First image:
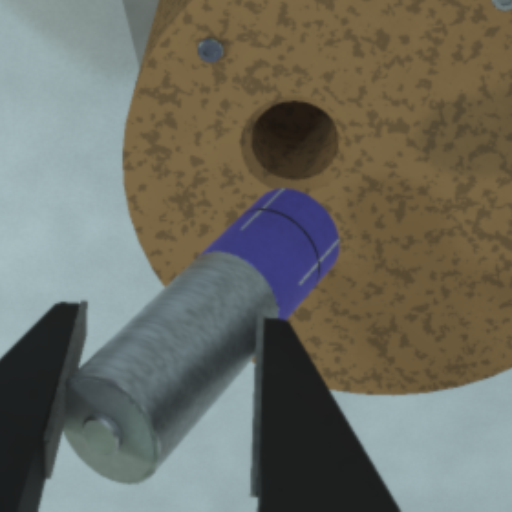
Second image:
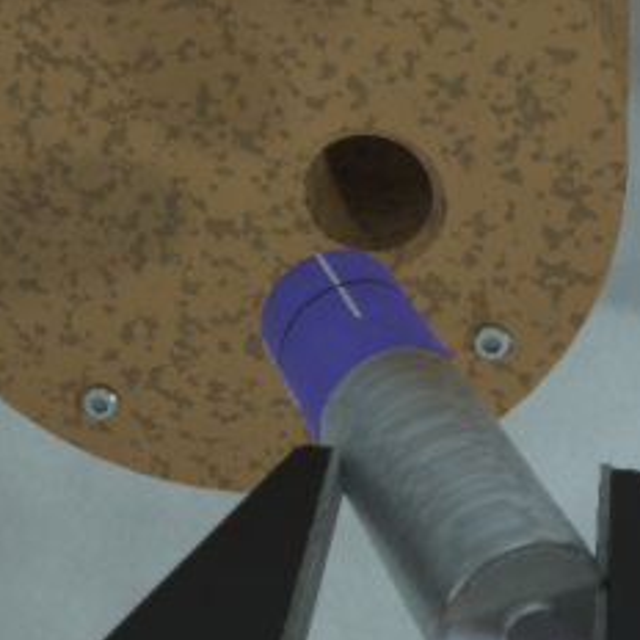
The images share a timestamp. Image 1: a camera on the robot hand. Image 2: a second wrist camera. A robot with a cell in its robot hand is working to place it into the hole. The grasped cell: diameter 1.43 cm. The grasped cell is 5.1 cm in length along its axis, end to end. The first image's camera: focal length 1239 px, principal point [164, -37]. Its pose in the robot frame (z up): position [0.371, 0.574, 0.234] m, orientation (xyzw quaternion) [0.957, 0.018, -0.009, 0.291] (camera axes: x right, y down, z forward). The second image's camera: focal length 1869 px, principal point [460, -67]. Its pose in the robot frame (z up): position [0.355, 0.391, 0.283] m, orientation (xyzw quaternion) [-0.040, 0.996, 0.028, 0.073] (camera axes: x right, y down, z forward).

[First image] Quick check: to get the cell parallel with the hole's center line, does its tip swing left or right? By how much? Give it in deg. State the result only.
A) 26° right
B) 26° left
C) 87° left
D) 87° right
B

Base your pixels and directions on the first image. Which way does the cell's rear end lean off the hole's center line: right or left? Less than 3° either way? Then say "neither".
left

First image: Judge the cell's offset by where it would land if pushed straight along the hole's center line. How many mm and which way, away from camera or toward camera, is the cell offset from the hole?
1 mm away from the camera.

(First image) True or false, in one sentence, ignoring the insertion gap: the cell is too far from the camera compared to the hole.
True, it is too far from the camera.
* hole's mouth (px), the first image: [294, 145]
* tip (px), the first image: [295, 232]
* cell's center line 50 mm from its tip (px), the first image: [105, 430]
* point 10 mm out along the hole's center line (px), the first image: [295, 173]
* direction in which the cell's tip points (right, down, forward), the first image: [0.52, -0.28, 0.81]
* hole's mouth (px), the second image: [366, 200]
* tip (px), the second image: [329, 313]
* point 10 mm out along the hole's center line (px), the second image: [353, 242]
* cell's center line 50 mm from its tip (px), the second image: [526, 624]
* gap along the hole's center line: 26 mm
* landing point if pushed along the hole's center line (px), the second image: [366, 194]
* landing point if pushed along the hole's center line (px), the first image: [294, 149]
